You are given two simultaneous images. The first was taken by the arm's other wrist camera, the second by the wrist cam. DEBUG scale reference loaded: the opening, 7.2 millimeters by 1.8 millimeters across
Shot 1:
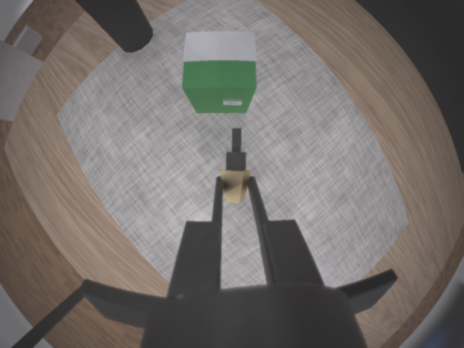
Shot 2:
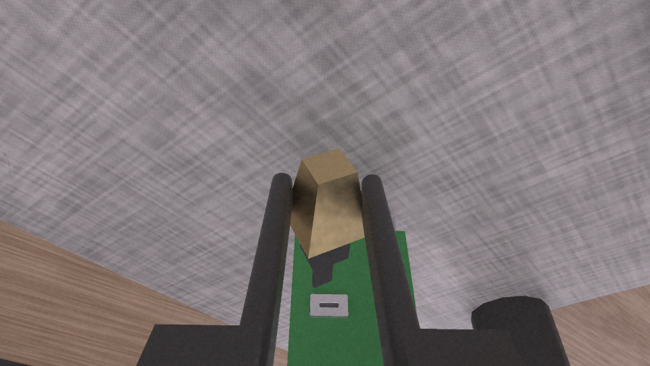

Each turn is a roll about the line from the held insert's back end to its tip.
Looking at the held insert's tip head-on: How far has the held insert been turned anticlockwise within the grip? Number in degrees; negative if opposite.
-26
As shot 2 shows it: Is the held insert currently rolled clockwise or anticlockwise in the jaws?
Anticlockwise
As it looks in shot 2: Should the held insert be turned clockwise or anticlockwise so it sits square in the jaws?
Clockwise
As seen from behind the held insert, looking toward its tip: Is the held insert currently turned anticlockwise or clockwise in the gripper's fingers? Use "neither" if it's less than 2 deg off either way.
Anticlockwise
